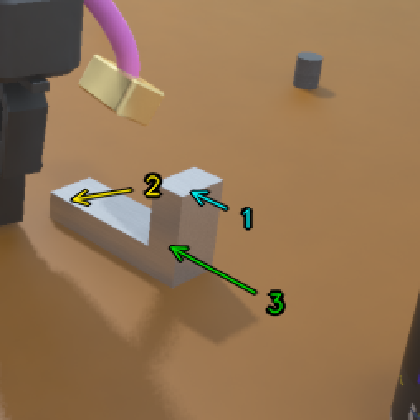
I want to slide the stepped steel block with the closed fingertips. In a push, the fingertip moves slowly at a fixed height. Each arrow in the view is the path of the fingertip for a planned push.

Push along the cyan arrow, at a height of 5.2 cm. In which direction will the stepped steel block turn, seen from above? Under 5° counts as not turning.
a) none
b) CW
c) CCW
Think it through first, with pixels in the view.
The push goes from [225, 208] to [192, 192].
In the view, it goes mostly left.
The center of mass is at [144, 224]. Projected to the push's height, it's at [149, 171].
The push's line passes through the center of mass.
Pushing left, through the center of mass, slides it with almost no turn.
Answer: a
